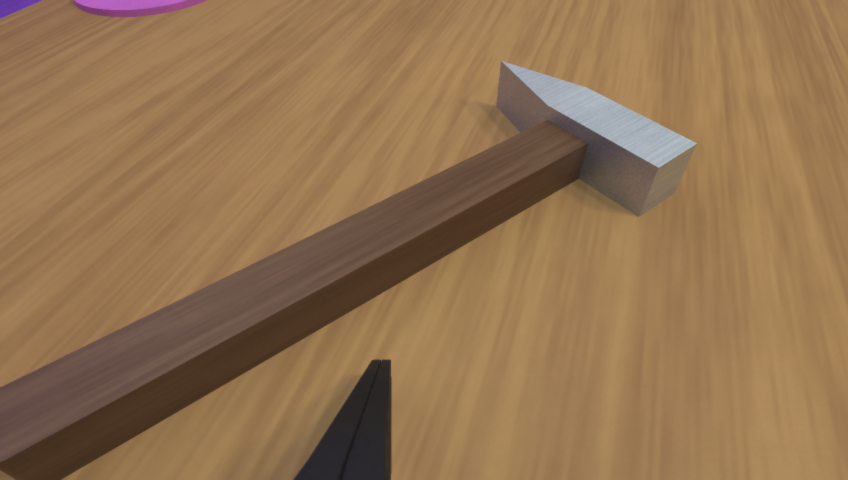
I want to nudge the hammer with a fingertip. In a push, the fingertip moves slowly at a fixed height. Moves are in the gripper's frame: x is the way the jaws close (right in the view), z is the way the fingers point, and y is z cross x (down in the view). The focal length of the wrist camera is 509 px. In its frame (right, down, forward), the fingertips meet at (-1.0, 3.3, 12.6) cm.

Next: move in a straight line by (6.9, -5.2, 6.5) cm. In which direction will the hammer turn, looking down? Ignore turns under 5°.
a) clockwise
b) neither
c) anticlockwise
b

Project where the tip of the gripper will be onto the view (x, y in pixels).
(580, 163)

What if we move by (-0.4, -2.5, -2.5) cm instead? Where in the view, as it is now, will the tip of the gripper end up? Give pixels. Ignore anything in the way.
(349, 296)

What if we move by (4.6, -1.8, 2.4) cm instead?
(544, 279)

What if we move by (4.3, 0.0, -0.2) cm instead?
(559, 372)
